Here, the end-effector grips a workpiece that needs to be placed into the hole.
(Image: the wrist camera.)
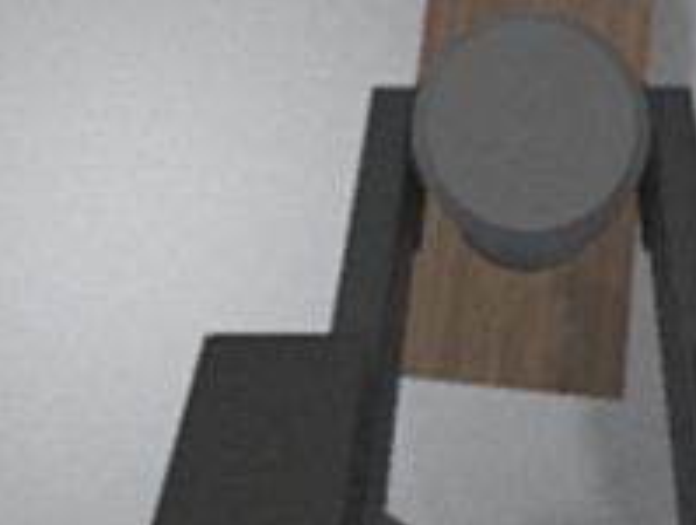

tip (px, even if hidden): [532, 179]
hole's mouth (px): [528, 188]
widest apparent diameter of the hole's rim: 163 px
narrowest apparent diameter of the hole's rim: 158 px
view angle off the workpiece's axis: 6°
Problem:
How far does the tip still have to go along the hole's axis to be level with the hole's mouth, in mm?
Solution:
Hard to tell from nearly end-on: about 6 to 30 mm. A side view would settle it.
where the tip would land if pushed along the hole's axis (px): [530, 187]
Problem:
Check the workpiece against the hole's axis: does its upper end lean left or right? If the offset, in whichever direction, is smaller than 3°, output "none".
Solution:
none
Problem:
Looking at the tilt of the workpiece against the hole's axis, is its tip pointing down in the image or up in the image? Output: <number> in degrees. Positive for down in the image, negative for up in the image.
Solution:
2
